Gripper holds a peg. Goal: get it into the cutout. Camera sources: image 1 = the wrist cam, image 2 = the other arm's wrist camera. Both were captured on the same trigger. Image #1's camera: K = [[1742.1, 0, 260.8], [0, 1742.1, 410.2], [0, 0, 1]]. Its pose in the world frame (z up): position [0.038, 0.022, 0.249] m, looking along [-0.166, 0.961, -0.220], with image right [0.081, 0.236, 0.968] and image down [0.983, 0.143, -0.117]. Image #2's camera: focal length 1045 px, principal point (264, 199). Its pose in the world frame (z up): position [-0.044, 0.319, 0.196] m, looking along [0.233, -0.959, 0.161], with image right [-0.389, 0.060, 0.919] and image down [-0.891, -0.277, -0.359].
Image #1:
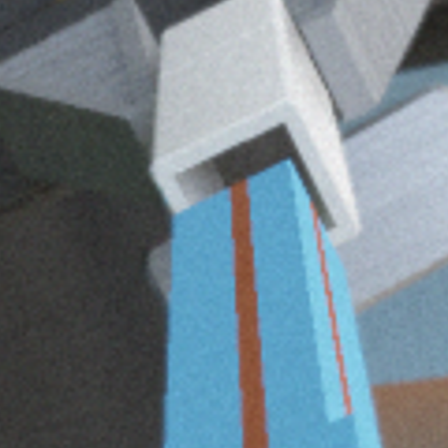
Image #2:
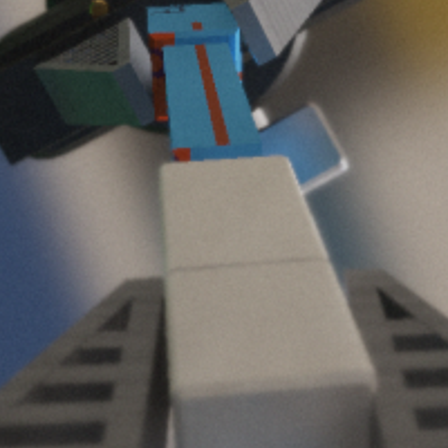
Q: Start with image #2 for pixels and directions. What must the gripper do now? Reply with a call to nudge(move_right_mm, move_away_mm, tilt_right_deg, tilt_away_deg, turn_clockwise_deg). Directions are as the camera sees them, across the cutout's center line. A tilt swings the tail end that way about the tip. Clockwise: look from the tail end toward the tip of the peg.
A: nudge(0.0, 0.1, 0, 0, 0)
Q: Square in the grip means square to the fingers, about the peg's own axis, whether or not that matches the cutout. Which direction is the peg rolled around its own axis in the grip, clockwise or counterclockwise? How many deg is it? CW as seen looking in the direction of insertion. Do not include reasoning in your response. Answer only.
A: 24° counterclockwise
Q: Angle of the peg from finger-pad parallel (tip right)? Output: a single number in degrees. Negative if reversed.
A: -2
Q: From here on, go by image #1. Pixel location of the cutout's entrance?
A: (256, 201)
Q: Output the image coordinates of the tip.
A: (259, 241)
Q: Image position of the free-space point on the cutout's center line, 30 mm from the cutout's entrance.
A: (266, 318)
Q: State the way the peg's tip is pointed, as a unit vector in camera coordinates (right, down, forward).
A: [-0.03, -0.44, 0.90]
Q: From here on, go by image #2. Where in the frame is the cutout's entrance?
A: (226, 219)
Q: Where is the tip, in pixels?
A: (219, 187)
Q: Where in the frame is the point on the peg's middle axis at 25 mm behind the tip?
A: (208, 131)
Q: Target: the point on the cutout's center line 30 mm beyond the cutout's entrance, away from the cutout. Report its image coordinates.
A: (211, 144)
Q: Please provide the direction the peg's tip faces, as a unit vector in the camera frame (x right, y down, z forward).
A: [0.11, 0.37, -0.92]
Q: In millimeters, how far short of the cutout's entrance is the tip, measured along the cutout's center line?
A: 11 mm
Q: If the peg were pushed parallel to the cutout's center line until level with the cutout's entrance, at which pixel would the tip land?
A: (226, 218)
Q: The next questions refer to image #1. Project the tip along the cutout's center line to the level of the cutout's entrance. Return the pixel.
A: (256, 202)
